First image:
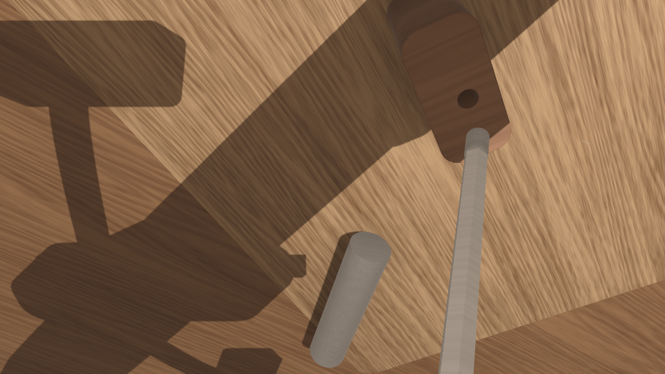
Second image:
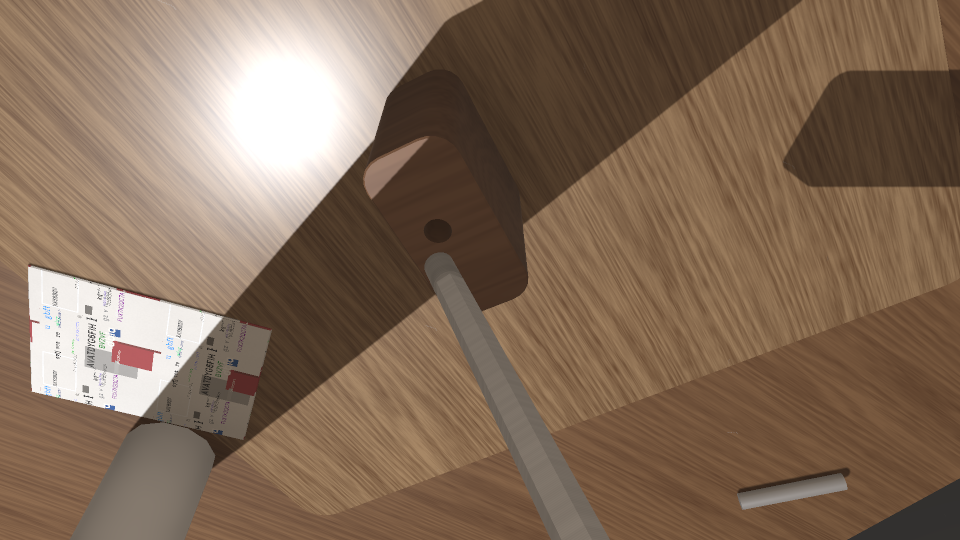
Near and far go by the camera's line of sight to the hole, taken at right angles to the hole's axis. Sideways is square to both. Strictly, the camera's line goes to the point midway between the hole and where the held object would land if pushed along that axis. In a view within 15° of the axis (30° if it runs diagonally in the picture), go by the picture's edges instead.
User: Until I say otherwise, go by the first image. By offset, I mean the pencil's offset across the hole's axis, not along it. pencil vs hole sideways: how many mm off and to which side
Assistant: 3.1 mm, left
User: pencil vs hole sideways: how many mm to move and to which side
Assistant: 3.1 mm, right
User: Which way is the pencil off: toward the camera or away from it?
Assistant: Away from the camera, 2.4 mm.
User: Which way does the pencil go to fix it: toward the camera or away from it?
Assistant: Toward the camera, 2.4 mm.
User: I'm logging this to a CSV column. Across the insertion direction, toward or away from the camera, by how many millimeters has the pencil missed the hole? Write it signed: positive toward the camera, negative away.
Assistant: -2.4
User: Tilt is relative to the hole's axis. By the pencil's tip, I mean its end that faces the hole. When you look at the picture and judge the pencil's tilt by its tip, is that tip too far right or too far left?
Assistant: The tip is too far right.
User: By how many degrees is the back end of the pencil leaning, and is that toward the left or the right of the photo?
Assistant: 17°, toward the left.
